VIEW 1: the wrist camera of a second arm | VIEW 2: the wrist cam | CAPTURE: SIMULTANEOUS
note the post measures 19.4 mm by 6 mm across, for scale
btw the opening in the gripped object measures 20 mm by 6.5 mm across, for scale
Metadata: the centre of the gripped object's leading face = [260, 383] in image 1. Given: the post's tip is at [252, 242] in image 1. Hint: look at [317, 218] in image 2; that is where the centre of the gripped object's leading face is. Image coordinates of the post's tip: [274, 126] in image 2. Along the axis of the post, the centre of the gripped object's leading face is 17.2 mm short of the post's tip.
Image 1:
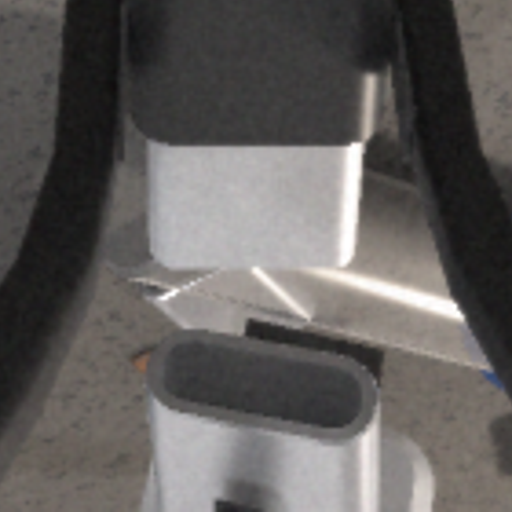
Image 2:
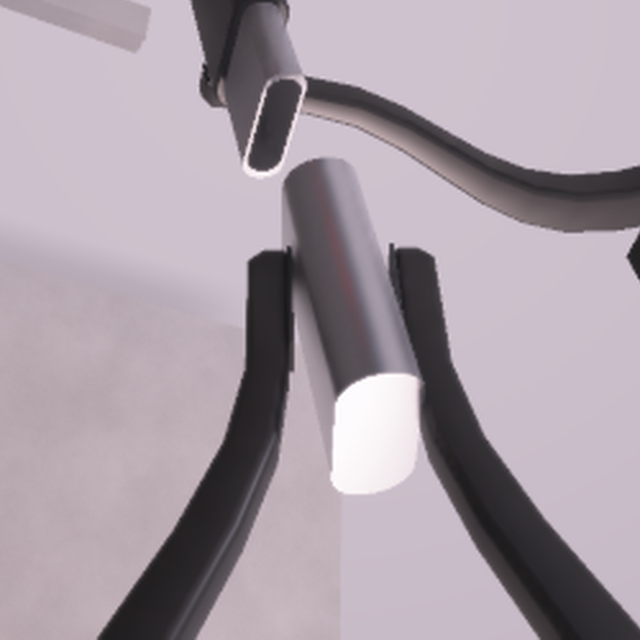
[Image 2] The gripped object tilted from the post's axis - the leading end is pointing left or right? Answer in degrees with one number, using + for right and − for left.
2
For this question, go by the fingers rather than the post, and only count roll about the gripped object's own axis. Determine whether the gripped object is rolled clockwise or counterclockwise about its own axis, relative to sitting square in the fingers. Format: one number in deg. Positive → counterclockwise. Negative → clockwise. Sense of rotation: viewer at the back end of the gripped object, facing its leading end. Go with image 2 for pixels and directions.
-1
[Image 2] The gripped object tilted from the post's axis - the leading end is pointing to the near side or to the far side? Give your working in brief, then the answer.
If it were straight, the gripped object would be seen about 47° from end-on
It's seen about 50° from end-on
Its back end leans 50 - 47 = 3° to the far side, so its leading end points to the near side
Final answer: Near side
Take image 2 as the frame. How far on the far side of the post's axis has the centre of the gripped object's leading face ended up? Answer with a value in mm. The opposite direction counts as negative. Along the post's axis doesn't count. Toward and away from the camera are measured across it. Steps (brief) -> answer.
Image 2: leading end at [317, 218], post at [274, 126]
Image 1: leading end at [260, 383], post at [252, 242]
Let g be the gap along the axis, d the offset away from image 2's camera, and s the offset to the right in image 2
s ≈ 1.9 mm
In image 2 it looks 13.2 mm out along the axis: 0.67 g + 0.74 d - 0.01 s = 13.2
In image 1 it looks 1.3 mm across the axis (right is positive): 0.92 d - 0.39 s = 1.3
Solving: g = 17.3 mm, d = 2.2 mm
Final answer: 2.2
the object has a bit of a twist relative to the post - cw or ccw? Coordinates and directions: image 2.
ccw
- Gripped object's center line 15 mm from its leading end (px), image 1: [265, 473]
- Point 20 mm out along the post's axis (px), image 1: [247, 376]
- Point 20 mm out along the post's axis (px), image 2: [305, 227]
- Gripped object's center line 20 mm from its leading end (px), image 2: [352, 345]
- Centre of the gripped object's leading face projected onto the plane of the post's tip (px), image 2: [290, 133]
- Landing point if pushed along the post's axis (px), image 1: [265, 266]
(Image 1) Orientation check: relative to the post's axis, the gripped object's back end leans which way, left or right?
Right
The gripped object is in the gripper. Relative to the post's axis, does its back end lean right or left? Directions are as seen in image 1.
Right
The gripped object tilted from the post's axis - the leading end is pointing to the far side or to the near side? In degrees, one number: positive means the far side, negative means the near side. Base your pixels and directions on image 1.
-1
